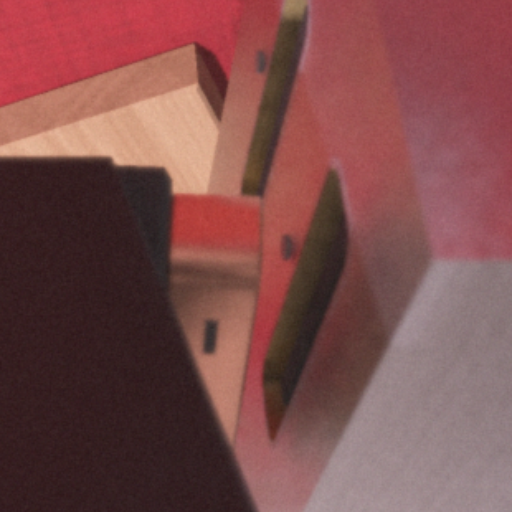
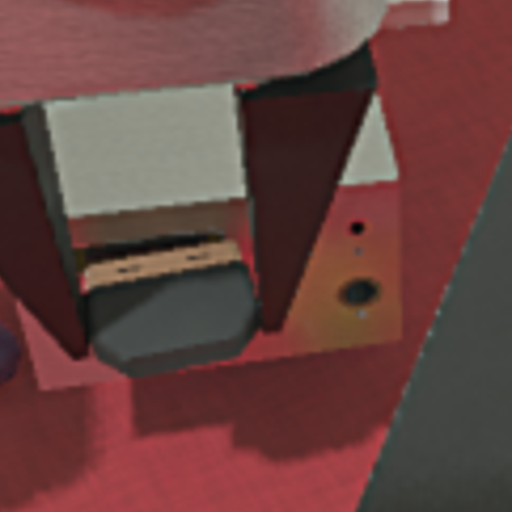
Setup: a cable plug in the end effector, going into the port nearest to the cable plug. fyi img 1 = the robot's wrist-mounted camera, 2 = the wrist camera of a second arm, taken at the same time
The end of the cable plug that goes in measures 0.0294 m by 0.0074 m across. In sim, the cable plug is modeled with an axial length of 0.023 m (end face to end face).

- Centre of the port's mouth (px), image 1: x=299, y=320
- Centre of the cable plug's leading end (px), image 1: x=246, y=340
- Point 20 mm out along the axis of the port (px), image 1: x=28, y=320
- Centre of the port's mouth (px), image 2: x=146, y=253
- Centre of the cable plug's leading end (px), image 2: x=163, y=263
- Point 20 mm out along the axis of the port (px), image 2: x=154, y=326
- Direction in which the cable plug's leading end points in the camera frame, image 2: [-0.32, -0.78, 0.54]
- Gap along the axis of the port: 3.5 mm
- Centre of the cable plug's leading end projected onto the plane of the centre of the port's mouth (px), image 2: x=161, y=251
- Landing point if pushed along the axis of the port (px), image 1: x=292, y=340
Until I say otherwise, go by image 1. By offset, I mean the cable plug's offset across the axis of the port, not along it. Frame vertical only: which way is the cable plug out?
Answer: Toward the bottom
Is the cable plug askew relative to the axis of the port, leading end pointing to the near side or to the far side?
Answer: Near side
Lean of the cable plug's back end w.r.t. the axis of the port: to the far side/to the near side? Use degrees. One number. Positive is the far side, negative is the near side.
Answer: 7
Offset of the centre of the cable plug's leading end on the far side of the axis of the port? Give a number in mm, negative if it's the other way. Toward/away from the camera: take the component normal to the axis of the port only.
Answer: 2.5
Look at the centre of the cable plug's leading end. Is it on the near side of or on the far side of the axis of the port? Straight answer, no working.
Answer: Far side
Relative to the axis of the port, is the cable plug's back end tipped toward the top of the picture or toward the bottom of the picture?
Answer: Up
